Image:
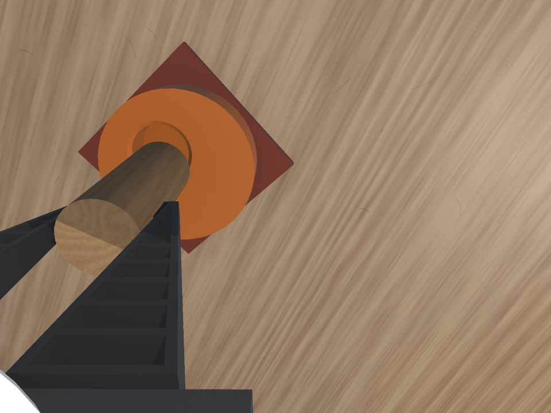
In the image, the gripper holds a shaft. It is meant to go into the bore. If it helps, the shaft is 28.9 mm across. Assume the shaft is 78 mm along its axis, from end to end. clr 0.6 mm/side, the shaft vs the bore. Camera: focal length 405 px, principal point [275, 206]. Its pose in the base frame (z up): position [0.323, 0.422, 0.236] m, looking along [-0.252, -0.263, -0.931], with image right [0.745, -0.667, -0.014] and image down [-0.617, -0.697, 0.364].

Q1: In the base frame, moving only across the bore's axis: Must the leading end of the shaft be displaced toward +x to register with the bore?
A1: yes
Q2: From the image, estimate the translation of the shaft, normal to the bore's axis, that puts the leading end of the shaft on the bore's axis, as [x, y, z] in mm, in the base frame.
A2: [2.1, 6.4, 0.0]
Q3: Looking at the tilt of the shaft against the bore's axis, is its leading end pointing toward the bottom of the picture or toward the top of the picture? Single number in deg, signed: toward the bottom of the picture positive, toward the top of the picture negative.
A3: -1.1
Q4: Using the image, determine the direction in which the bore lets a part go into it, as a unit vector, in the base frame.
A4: [0.00, 0.00, -1.00]
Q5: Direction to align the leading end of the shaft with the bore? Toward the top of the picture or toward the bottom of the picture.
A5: up
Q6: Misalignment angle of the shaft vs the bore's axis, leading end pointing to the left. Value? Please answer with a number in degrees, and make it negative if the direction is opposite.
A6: 0.5
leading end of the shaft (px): [161, 169]
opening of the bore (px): [159, 153]
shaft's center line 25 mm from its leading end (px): [146, 185]
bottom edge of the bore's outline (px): [162, 180]
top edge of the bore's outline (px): [156, 124]
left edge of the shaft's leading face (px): [133, 169]
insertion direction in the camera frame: [0.01, -0.36, 0.93]
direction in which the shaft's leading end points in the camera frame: [0.01, -0.38, 0.92]
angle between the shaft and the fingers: 1.6°
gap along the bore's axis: 8.6 mm
